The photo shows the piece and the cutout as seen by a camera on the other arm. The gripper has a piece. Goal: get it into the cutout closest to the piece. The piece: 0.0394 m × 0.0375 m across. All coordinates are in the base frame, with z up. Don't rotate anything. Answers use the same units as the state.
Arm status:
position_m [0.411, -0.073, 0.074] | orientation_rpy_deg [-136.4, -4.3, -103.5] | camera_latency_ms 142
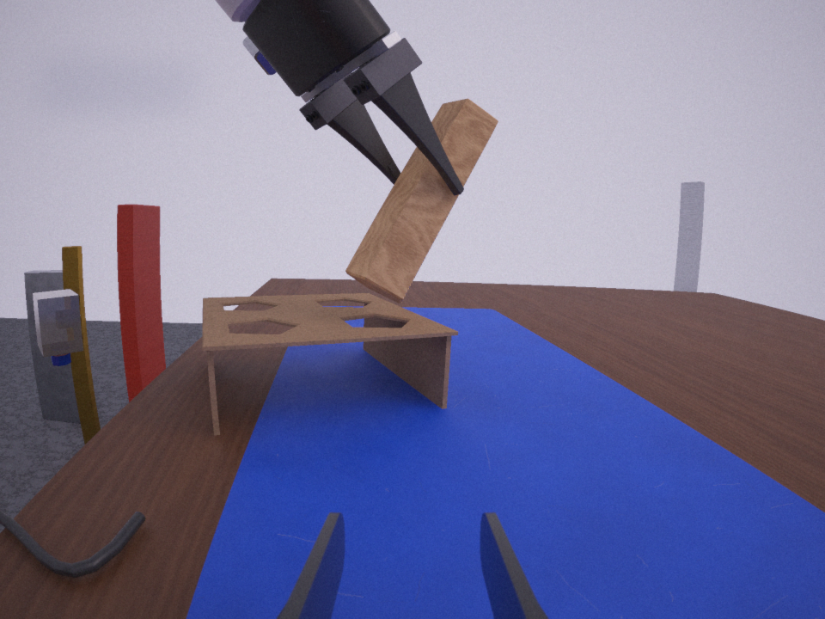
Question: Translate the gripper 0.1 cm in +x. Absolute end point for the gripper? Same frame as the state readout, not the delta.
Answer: [0.412, -0.073, 0.074]

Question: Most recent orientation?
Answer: [-136.4, -4.3, -103.5]
